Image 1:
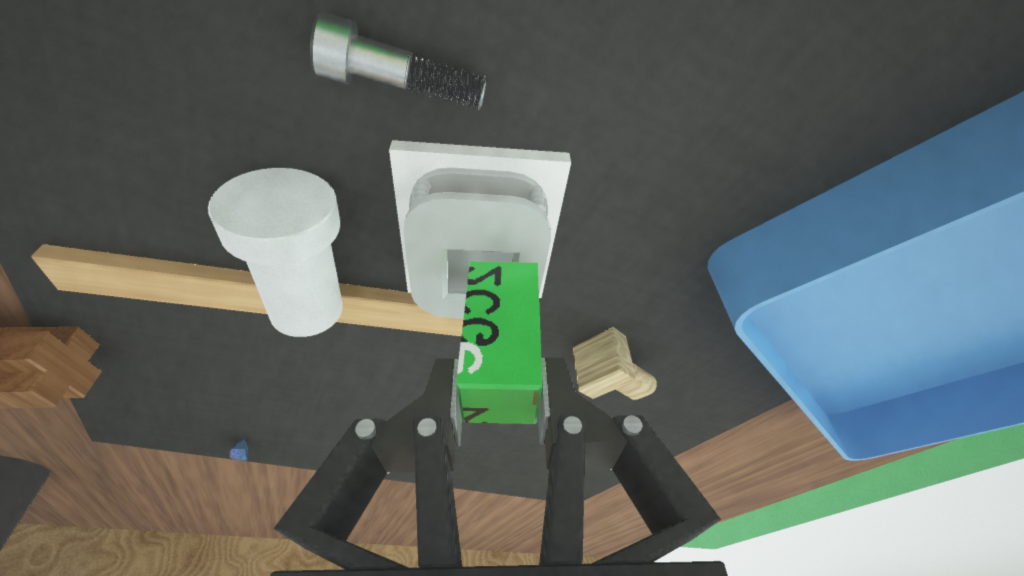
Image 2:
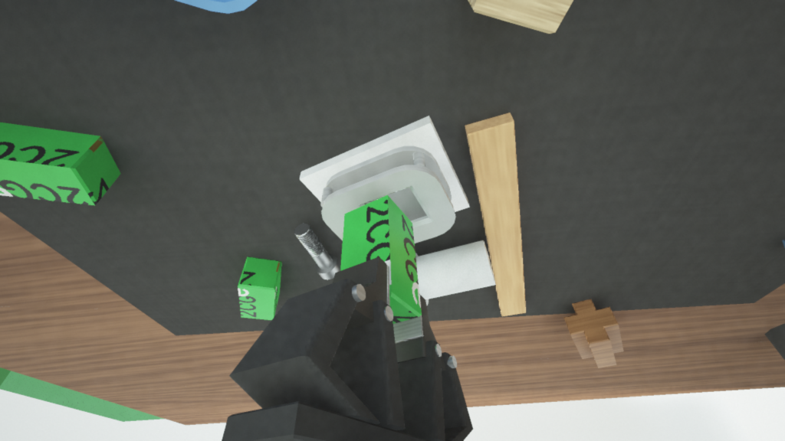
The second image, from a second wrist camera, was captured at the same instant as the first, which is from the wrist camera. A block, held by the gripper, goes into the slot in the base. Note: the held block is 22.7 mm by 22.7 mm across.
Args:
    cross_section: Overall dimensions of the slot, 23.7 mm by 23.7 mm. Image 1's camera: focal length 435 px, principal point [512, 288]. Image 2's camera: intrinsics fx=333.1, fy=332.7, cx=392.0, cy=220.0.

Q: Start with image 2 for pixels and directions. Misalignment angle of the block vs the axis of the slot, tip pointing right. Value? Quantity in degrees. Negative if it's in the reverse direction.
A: -1
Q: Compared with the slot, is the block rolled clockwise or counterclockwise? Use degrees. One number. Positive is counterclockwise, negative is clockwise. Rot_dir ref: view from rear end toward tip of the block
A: 4
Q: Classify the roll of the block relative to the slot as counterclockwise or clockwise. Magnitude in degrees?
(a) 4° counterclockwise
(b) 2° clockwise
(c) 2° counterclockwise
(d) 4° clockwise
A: a
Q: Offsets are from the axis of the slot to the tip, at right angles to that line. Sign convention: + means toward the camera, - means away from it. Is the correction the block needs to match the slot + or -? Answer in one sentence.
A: The correction is -.
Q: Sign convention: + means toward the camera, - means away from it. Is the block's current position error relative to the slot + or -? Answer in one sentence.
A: The error is +.
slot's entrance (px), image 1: [479, 277]
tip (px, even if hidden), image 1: [503, 282]
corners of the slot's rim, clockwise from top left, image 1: [446, 252], [513, 256], [508, 299], [447, 296]
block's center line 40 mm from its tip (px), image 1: [500, 383]
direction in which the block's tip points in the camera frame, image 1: [0.01, -0.75, 0.67]
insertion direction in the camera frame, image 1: [-0.02, -0.75, 0.66]
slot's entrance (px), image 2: [397, 213]
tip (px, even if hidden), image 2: [379, 217]
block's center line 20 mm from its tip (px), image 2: [379, 252]
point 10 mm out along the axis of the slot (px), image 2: [397, 229]
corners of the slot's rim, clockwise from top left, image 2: [364, 206], [409, 189], [428, 220], [386, 234]
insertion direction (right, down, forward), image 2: [-0.02, -0.75, 0.66]
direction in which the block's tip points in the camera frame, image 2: [-0.04, -0.77, 0.64]
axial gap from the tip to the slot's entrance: 7.0 mm
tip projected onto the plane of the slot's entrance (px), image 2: [379, 206]
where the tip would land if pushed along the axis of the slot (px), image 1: [503, 268]
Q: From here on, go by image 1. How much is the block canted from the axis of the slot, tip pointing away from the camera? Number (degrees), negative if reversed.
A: 0
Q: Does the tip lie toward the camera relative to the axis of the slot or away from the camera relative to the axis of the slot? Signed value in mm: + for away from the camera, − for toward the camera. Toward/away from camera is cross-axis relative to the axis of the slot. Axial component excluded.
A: -5.0
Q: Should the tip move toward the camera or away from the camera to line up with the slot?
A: away
